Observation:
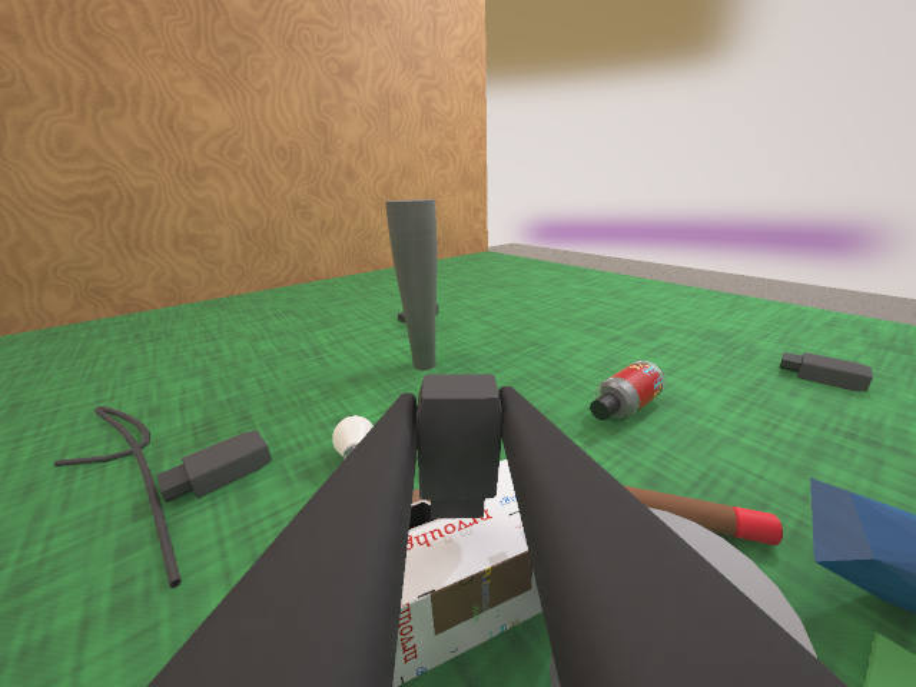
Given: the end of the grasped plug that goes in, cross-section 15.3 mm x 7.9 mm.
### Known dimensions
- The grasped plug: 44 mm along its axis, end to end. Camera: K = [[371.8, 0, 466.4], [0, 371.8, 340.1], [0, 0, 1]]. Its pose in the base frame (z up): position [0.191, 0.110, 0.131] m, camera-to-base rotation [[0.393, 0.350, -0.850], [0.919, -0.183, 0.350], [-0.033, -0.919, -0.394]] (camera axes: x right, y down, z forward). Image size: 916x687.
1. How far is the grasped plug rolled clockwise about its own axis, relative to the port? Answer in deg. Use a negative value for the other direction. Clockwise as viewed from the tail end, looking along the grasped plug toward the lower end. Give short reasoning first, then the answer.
Across its lower end, its midline runs from [431, 508] to [482, 506]
Matched to the port, that would run from [432, 515] to [479, 499]
So it's rolled about 20° clockwise
So: 20
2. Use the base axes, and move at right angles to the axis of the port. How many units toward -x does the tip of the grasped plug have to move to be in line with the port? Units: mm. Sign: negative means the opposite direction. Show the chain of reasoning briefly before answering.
Move to the right ≈ -14.4 mm, along [0.24, 0.97, 0.00]
Move away from the viewer ≈ 6.9 mm, along [-0.97, 0.24, 0.00]
x: -14.4 × 0.24 + 6.9 × -0.97 = -10.1 mm
So: 10.1
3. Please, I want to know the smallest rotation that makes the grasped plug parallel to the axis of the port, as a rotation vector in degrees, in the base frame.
[2, -5, 0]
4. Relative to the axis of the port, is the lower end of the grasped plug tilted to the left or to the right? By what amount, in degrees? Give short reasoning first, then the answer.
Lower end at [456, 507]
30 mm back along its center line: [458, 429]
If it were straight, that would be at [452, 424]
The difference has a component of 5.7 px to the right
At about 3.74 px/mm, that's 5.7 / 3.74 = 1.5 mm
Its tail end leans asin(1.5 / 30) = 3° that way, so its lower end points to the left
So: Left, 3°
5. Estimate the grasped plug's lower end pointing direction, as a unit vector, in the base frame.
[-0.09, -0.03, -1.00]
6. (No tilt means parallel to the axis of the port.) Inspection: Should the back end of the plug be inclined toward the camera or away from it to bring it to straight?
The back end should be inclined 5° away from the camera.
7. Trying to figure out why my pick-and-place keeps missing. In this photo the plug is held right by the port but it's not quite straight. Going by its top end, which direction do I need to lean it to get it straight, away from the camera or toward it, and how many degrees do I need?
Away from the camera, 5°
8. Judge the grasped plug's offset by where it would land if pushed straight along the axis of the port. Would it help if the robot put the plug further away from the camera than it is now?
Yes
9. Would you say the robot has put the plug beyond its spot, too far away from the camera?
No
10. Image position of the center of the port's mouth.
[410, 517]
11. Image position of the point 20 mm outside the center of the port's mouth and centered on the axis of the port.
[404, 468]
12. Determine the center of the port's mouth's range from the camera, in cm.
13.4 cm
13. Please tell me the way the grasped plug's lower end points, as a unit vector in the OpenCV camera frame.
[-0.03, 0.89, 0.46]
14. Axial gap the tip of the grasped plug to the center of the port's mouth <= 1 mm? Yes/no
No
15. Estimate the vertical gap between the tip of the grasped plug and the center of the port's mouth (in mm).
8.8 mm
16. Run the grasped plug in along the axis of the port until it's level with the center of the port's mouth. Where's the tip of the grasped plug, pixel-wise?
[458, 528]
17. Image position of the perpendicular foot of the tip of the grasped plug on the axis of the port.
[408, 496]
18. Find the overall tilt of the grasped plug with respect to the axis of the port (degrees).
5°
